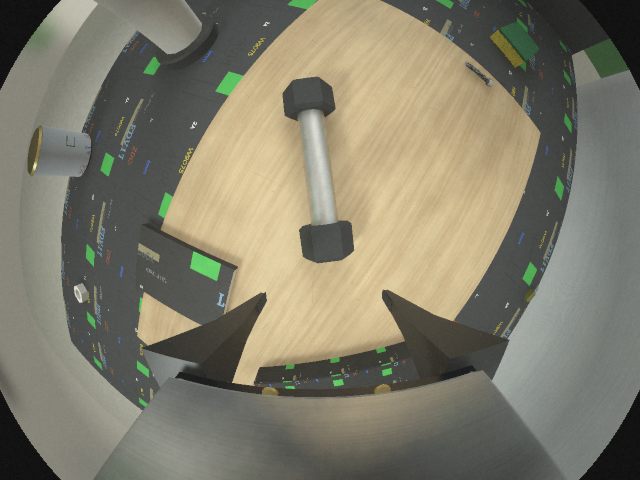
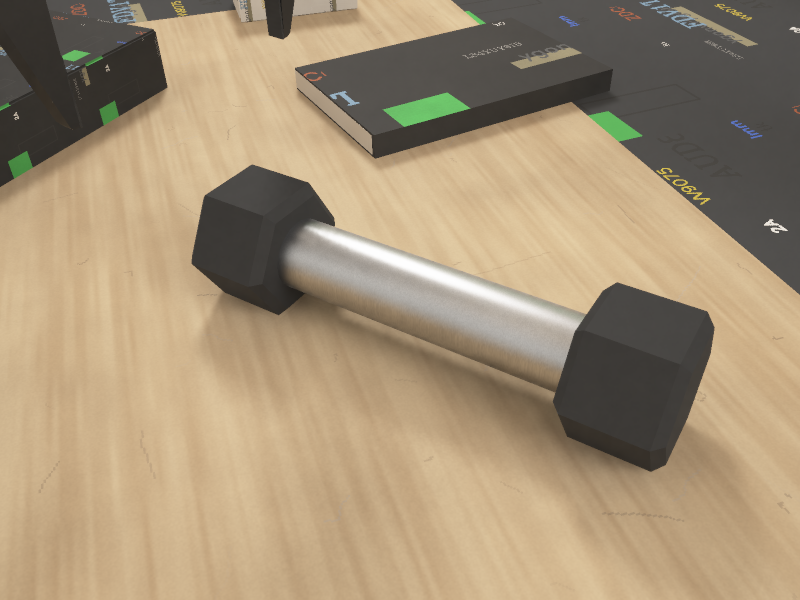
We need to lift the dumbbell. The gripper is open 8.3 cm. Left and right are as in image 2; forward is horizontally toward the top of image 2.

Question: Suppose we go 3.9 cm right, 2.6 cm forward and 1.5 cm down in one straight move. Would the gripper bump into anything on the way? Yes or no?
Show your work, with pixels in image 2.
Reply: Path of the gripper's tip: [185, 76] to [315, 83]
Height above the table: 7.0 cm to 5.5 cm
Nothing is in the way.
Answer: No
